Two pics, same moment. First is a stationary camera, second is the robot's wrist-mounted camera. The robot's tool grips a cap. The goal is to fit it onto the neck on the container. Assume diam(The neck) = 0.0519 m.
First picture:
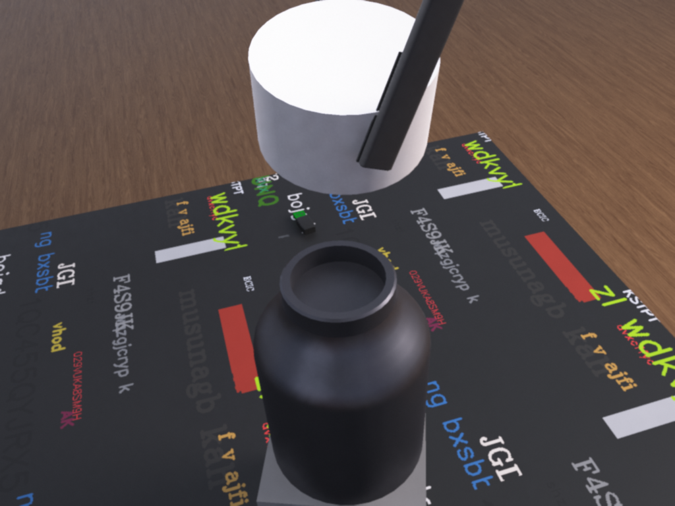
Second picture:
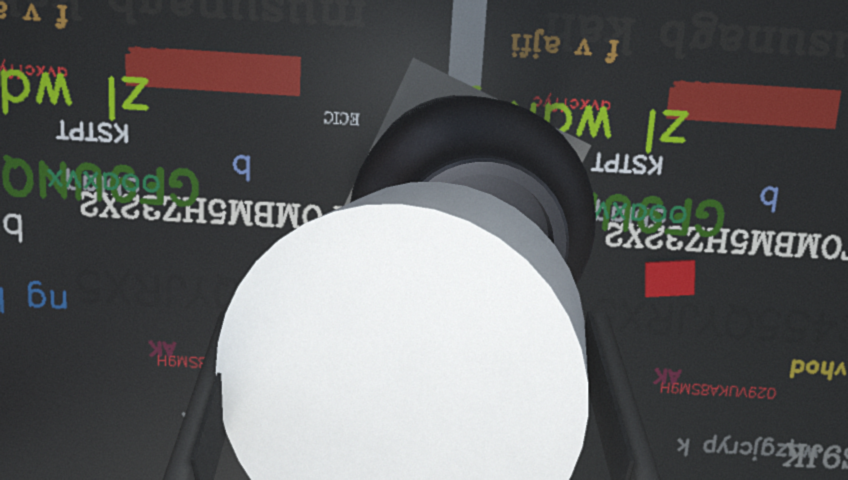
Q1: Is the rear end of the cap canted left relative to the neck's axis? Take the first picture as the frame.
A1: no
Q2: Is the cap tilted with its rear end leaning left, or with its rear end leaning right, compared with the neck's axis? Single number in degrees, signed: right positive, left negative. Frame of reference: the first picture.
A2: +2.7
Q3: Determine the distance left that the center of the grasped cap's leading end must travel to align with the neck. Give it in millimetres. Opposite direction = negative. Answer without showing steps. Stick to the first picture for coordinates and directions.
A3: +4.7
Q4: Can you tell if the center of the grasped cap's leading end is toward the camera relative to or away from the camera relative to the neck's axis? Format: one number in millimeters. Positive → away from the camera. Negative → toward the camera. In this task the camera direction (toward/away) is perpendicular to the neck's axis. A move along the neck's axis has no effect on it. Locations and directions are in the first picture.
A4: -15.7
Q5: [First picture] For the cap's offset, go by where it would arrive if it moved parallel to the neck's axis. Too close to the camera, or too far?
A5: Too close.
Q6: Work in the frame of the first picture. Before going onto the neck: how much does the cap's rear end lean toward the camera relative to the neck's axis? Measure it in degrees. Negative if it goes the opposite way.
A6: +11.0
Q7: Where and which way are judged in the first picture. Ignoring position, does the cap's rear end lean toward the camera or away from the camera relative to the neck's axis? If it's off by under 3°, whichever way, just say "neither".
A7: toward
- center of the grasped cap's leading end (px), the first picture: (342, 133)
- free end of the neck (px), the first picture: (337, 277)
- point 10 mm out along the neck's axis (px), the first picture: (336, 260)
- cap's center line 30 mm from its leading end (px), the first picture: (344, 57)
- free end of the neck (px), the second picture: (482, 246)
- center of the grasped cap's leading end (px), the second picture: (431, 330)
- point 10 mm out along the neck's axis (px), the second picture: (484, 253)
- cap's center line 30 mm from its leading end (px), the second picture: (396, 388)
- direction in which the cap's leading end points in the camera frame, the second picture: [0.19, -0.18, 0.97]
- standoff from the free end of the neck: 81.9 mm
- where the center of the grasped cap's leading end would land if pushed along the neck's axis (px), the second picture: (426, 244)
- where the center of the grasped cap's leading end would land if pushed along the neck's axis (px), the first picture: (350, 302)
